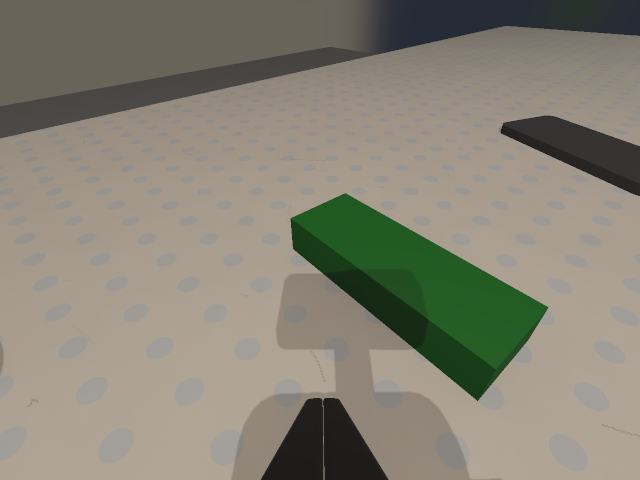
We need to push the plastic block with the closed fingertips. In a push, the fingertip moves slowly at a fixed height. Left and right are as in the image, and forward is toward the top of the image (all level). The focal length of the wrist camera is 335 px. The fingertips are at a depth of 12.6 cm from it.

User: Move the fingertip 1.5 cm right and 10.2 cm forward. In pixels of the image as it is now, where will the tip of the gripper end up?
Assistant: [345, 237]

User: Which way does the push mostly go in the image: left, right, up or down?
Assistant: up

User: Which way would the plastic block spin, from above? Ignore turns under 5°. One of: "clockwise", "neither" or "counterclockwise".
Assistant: clockwise
